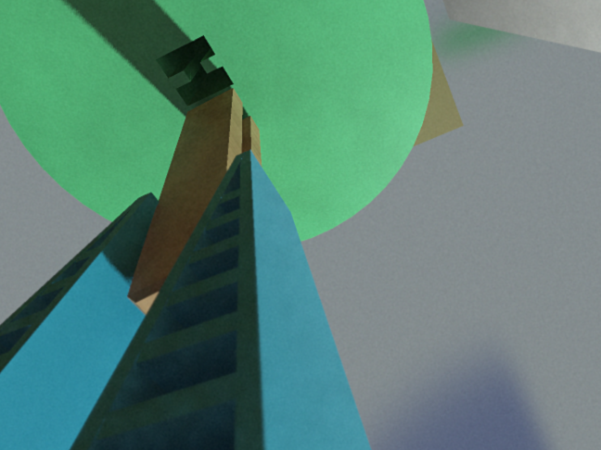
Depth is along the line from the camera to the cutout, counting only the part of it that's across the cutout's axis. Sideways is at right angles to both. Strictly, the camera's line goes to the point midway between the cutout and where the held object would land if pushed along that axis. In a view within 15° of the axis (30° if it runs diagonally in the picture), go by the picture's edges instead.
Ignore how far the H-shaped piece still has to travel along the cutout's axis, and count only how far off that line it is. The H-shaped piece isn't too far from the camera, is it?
Yes, it is.
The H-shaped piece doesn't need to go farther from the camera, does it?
No, it doesn't.
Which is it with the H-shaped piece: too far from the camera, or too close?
Too far from the camera, 9.4 mm.
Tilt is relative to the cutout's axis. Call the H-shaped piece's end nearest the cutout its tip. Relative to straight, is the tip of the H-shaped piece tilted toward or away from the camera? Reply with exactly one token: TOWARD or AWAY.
AWAY
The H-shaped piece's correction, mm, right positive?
-15.6 mm
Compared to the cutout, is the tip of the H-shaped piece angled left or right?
Left.
